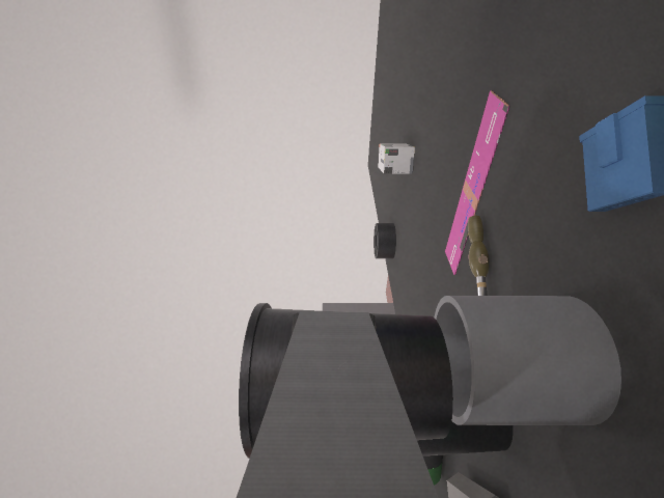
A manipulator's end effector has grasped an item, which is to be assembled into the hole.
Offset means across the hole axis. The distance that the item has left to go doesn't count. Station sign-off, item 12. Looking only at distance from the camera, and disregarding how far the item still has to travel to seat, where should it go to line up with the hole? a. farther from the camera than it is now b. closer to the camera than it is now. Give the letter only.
a

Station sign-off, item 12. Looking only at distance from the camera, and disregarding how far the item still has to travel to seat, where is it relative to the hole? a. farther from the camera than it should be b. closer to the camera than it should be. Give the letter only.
b

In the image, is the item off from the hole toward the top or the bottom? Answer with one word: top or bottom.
bottom
